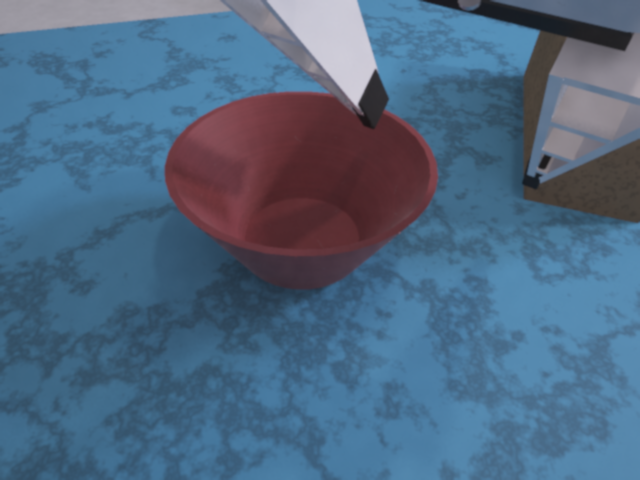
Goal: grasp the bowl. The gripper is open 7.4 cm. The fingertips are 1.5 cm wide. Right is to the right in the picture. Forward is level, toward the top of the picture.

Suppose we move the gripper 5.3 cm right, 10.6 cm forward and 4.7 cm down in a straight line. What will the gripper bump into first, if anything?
The bowl
